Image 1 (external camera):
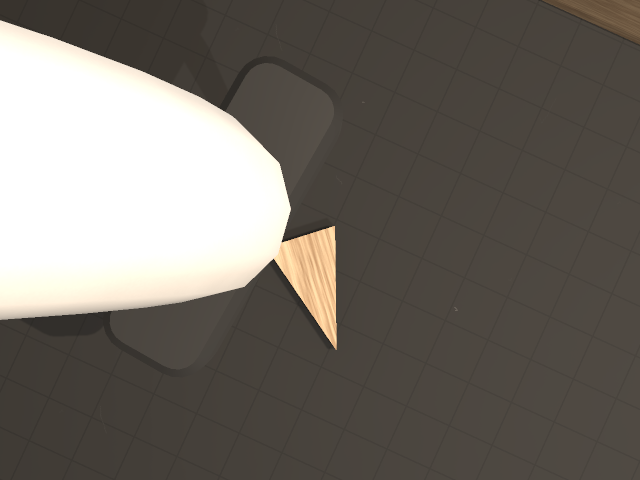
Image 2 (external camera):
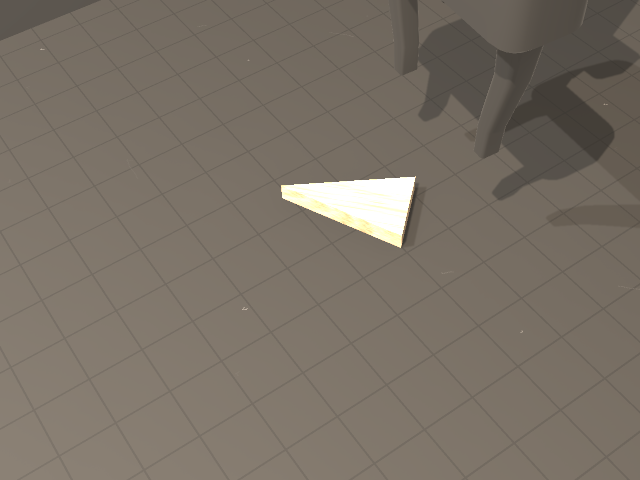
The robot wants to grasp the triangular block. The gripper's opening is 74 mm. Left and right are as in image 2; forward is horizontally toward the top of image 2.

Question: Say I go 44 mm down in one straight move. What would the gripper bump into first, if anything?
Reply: Nothing
